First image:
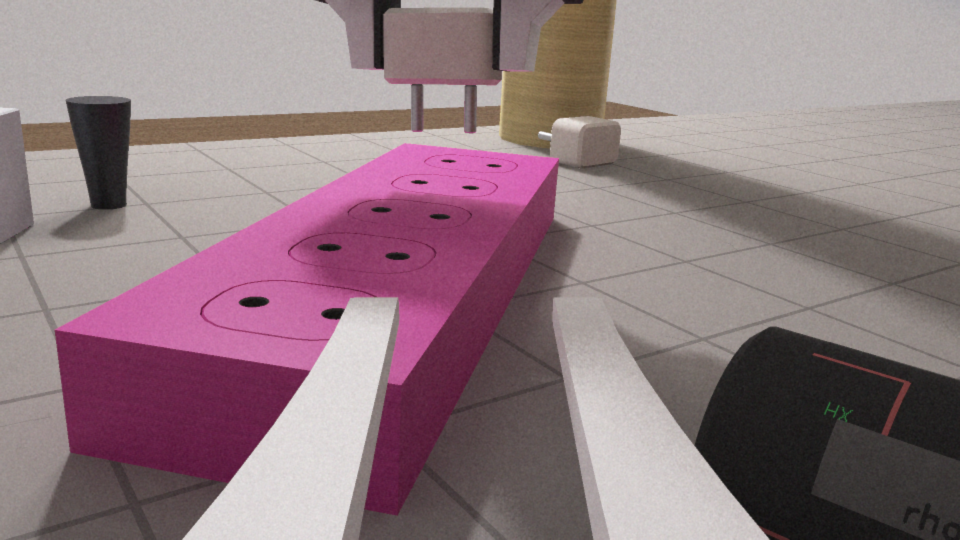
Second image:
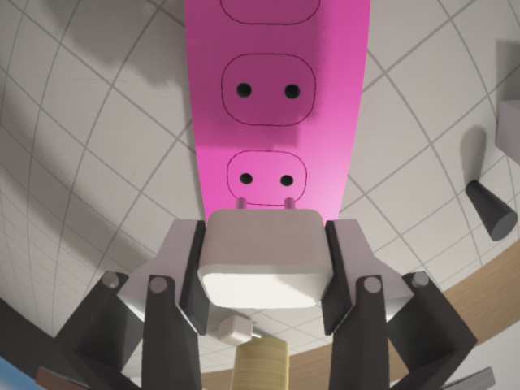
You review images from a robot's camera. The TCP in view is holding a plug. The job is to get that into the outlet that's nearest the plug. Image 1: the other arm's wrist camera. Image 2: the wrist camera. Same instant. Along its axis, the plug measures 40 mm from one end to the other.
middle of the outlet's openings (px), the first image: (444, 184)
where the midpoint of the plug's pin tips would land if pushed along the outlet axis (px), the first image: (441, 185)
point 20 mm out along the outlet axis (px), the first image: (447, 129)
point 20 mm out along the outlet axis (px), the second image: (263, 205)
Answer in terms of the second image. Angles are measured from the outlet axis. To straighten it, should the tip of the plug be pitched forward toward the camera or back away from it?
The tip should be pitched back away from the camera.
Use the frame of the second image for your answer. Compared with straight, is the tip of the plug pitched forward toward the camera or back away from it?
The tip is pitched forward toward the camera.
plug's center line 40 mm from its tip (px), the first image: (444, 12)
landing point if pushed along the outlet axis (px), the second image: (268, 175)
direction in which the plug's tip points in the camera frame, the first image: [-0.01, 0.98, 0.22]
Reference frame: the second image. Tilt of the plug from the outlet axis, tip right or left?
left
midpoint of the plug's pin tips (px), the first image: (443, 132)
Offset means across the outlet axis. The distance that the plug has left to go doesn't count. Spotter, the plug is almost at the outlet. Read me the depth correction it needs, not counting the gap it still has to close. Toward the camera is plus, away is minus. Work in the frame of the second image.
-2.2 mm
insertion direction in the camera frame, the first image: [-0.06, 0.94, 0.32]
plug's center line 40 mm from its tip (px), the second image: (265, 292)
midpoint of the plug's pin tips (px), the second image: (265, 200)
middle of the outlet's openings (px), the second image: (266, 179)
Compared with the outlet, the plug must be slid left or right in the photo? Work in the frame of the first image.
Right
